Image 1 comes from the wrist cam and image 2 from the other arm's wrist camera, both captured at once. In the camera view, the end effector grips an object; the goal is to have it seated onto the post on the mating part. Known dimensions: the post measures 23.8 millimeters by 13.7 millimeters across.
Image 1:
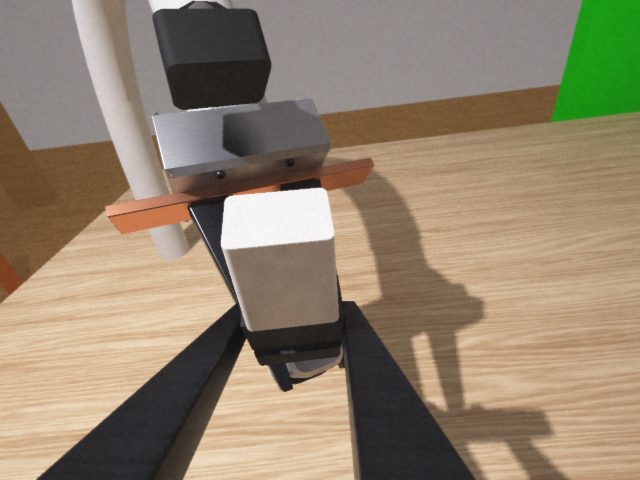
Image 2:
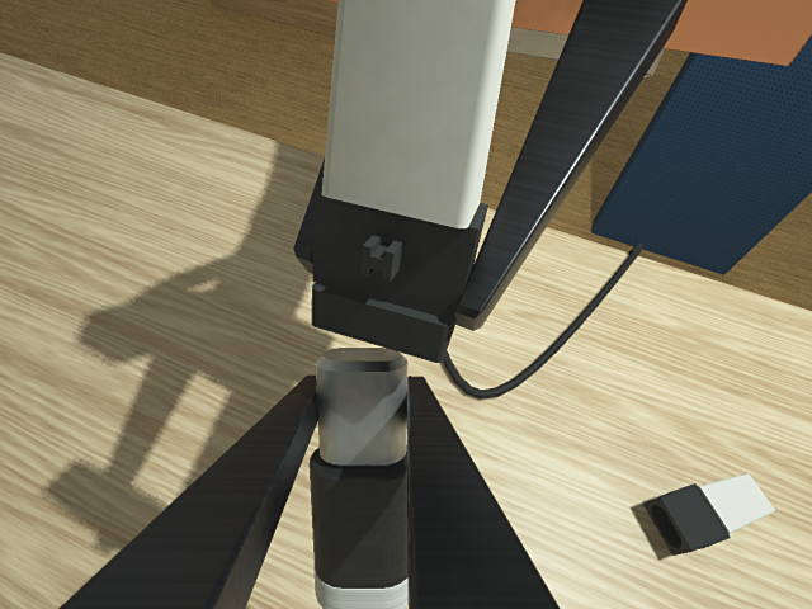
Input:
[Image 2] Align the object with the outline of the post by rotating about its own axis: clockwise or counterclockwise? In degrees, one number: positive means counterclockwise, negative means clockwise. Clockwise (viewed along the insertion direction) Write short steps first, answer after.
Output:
Across its leading end, its midline runs from (328, 304) to (451, 338)
Matched to the post, that would run from (323, 313) to (452, 328)
So it's rolled about 15° clockwise
Answer: 15

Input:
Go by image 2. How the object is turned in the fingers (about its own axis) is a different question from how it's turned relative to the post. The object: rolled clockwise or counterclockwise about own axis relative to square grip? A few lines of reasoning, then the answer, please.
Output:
Across its leading end, its midline runs from (328, 304) to (451, 338)
Square in the fingers, that would run from (332, 300) to (448, 343)
So it's rolled about 7° counterclockwise
Answer: Counterclockwise

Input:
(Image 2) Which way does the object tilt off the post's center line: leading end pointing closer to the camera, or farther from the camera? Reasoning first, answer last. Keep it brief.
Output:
If it were straight, the object would be seen about 74° from end-on
It's seen about 55° from end-on
Its tail end leans 74 - 55 = 19° closer to the camera, so its leading end points farther from the camera
Answer: Farther

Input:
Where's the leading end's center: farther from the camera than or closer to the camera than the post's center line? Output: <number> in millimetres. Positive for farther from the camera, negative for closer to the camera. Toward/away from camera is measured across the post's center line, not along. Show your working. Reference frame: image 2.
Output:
Image 2: leading end at (388, 321), post at (361, 354)
Image 1: leading end at (298, 335), post at (317, 355)
Let g be the gap along the axis, d the offset away from image 2's camera, and s the offset to the right in image 2
s ≈ 6.5 mm
In image 2 it looks 7.4 mm out along the axis: 0.94 g + 0.35 d - 0.01 s = 7.4
In image 1 it looks -8.8 mm across the axis (down is positive): 0.99 d + 0.15 s = -8.8
Solving: g = 11.6 mm, d = -9.9 mm
Answer: -9.9

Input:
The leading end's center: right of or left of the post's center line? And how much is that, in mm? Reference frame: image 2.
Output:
6.5 mm right

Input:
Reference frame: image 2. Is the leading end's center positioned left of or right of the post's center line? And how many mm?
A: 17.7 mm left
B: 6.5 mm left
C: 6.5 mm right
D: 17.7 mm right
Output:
C

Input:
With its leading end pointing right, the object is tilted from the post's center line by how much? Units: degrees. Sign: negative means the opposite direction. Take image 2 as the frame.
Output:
-6

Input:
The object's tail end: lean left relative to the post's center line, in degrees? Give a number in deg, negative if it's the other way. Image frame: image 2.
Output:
-6
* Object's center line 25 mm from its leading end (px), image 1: (292, 305)
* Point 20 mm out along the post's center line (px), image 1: (329, 351)
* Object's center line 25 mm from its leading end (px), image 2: (401, 218)
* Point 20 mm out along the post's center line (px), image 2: (360, 277)
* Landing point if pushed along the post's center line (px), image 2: (388, 368)
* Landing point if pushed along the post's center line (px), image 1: (293, 338)
